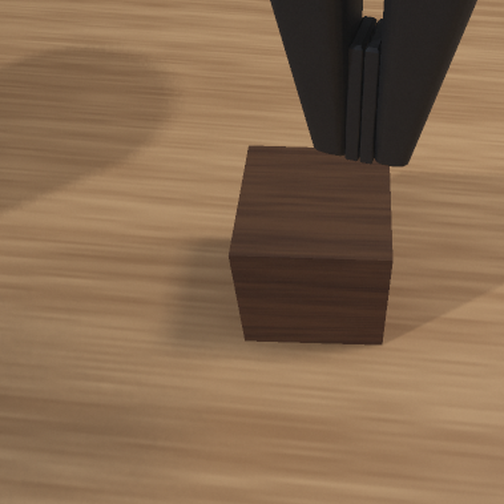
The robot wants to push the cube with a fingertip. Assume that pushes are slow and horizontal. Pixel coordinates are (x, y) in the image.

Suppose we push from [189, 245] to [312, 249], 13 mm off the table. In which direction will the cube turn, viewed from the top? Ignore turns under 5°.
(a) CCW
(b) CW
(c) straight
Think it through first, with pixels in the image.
In the image, it goes mostly right.
The center of mass is at [316, 246]. Projected to the push's height, it's at [316, 261].
The push's line passes above the center of mass.
Pushing right, above the center of mass, turns it clockwise.
Answer: b
